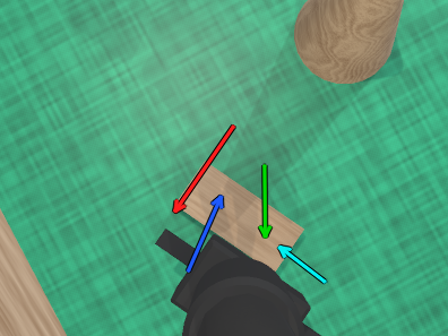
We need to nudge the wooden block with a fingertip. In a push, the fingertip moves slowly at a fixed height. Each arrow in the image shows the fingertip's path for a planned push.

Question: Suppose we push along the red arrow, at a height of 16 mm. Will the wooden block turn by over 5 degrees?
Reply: Yes.
